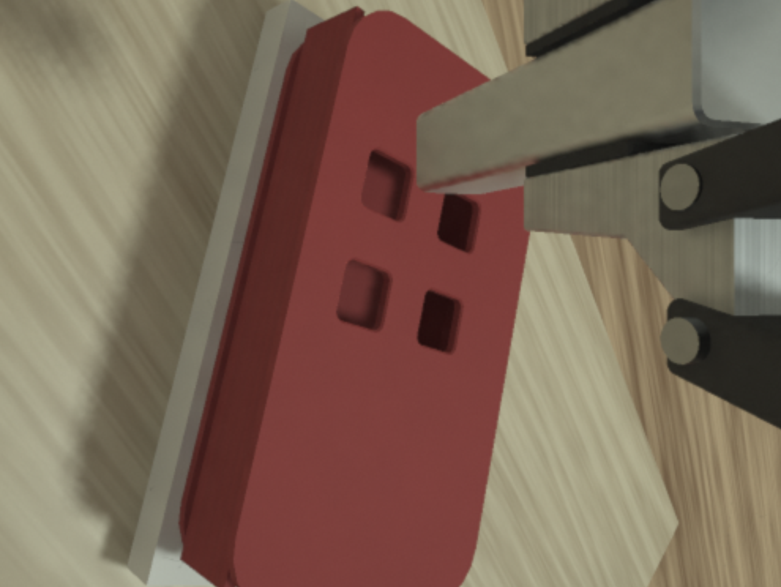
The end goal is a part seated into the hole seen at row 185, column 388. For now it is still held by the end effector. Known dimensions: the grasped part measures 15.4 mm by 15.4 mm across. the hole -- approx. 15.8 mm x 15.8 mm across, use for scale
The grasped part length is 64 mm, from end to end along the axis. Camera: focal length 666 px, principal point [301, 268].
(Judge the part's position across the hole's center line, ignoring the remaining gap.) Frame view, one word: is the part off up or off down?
up

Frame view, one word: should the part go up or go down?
down

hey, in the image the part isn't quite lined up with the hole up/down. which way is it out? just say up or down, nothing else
up

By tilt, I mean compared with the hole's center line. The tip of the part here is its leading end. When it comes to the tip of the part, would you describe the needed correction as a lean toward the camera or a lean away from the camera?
Toward

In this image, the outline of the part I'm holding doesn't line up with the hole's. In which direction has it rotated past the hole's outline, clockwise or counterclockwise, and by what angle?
Counterclockwise, 16°.

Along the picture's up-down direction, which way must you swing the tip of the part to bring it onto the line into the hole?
Upward

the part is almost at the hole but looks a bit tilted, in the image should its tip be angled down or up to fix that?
its tip should be angled up.

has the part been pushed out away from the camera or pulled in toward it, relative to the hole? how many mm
pulled in toward the camera, 21 mm

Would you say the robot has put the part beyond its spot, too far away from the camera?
No
